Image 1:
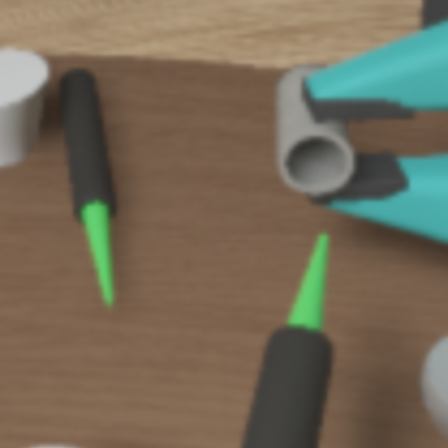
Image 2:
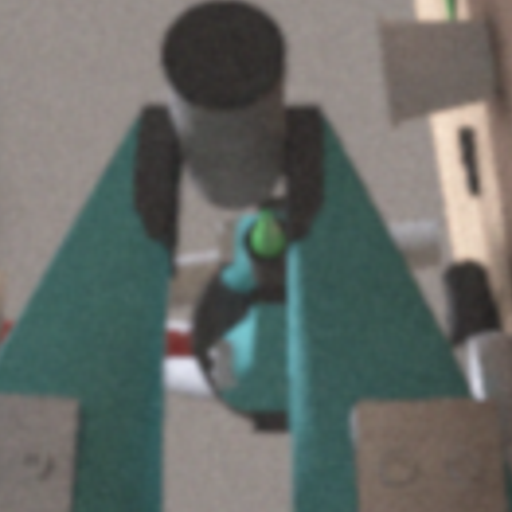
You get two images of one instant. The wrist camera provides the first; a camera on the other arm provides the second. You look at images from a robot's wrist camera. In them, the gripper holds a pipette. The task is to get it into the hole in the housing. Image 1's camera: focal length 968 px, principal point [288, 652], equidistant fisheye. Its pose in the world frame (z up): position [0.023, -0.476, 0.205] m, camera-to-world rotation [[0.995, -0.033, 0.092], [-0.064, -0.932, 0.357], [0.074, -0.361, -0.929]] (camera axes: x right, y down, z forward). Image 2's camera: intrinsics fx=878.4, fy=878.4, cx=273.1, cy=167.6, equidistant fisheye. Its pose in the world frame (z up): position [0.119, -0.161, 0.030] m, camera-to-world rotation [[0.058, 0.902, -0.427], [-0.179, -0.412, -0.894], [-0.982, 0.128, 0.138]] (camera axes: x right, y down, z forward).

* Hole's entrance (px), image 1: [316, 162]
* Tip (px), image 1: [324, 236]
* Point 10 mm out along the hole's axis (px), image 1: [318, 184]
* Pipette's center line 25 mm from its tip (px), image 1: [309, 305]
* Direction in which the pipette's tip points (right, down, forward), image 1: [0.14, -0.85, 0.51]
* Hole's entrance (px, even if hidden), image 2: [235, 164]
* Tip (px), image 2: [265, 214]
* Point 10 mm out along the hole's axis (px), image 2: [237, 185]
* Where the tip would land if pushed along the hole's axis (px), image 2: [264, 169]
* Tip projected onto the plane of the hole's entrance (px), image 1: [319, 181]
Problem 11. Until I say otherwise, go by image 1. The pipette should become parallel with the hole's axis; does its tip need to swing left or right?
Left
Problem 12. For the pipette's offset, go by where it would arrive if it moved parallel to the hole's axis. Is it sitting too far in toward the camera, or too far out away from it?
Too far out away from it
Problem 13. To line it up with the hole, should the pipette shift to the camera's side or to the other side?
the camera's side
